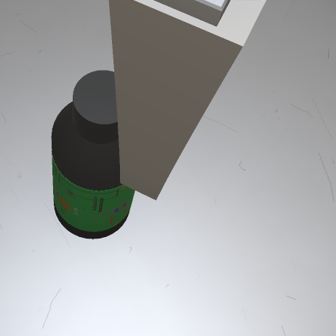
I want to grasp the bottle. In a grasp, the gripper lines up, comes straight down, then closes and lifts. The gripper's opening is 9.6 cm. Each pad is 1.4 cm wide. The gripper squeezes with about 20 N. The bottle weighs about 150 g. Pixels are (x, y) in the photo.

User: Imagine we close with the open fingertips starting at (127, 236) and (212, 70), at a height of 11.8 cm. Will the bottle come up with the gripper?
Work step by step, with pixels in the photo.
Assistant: Way in: clear.
Between the pads: nothing. They close 1.6 cm to the side of it.
Answer: No.
